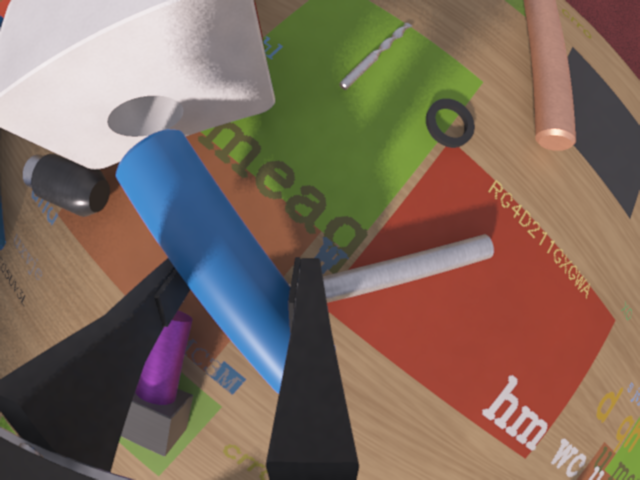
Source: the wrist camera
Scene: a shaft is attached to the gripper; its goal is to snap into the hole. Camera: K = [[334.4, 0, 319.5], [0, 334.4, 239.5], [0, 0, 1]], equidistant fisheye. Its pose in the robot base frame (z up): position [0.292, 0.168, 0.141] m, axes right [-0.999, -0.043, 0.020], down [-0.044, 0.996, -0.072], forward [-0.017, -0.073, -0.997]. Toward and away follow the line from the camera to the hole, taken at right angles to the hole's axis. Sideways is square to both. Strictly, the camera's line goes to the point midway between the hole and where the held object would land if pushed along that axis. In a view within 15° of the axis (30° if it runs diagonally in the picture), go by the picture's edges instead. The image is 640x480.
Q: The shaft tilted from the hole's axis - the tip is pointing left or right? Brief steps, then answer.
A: Tip at (147, 151)
50 mm back along its center line: (234, 278)
If it were straight, that would be at (177, 306)
The difference has a component of 62.5 px right
At about 3.2 px/mm, that's 62.5 / 3.2 = 19.5 mm
Its rear end leans asin(19.5 / 50) = 23° that way, so its tip points left
Answer: Left
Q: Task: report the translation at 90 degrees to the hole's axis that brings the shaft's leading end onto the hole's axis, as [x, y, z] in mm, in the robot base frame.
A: [-1.1, -0.3, 1.2]
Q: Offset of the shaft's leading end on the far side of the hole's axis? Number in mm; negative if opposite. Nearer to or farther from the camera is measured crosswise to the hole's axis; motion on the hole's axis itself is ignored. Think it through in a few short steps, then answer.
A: Tip at (147, 151), hole at (145, 117)
Gap along the axis ≈ 11.7 mm
Pushed straight in, it lands at (143, 120)
Its miss has a component of 2.2 px away from the camera
Scale that way ≈ 1.49 px/mm
Offset = 2.2 / 1.49 = 1.5 mm
Answer: 1.5
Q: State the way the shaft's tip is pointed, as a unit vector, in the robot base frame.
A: [0.60, -0.77, 0.20]
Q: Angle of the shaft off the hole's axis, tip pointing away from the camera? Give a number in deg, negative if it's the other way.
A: -3
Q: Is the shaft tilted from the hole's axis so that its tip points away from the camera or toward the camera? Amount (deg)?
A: 3 degrees toward
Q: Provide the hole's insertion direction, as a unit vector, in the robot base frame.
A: [0.30, -0.95, 0.00]
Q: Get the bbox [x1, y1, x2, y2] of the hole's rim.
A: [107, 95, 183, 136]
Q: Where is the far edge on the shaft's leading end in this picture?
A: (148, 163)
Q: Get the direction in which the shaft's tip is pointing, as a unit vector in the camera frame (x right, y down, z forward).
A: [-0.57, -0.81, -0.15]
